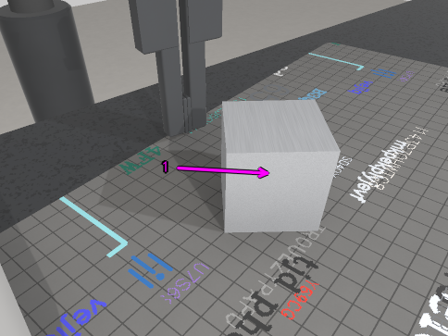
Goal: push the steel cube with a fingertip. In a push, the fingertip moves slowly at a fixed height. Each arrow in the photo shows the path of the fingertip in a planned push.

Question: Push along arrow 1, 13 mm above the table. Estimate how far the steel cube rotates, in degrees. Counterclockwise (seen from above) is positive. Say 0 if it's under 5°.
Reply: -49
